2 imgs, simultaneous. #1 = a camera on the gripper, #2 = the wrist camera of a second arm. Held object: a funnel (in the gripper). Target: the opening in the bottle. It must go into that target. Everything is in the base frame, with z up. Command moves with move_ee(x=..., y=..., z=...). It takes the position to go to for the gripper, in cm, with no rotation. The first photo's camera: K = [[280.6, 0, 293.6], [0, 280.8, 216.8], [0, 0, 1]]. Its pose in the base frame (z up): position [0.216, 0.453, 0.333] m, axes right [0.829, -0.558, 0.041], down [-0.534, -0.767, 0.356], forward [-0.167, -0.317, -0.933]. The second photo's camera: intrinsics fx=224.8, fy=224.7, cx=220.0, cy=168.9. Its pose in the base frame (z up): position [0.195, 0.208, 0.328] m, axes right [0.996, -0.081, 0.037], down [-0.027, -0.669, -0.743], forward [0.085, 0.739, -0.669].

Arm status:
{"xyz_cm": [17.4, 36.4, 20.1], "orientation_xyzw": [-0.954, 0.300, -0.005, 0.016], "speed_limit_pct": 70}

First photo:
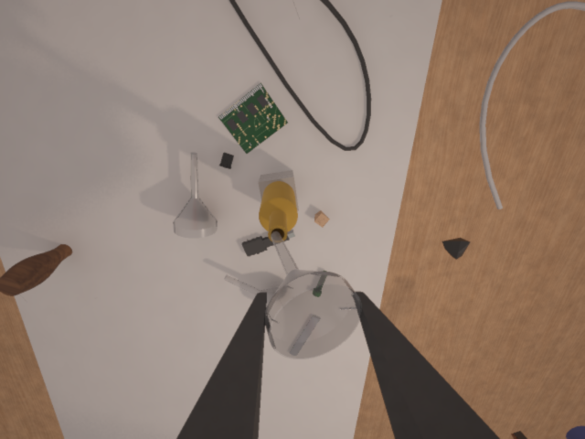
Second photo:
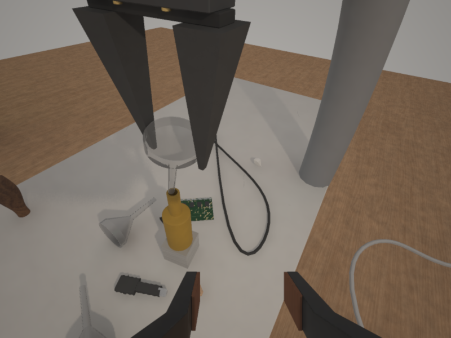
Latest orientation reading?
[-0.954, 0.300, -0.005, 0.016]
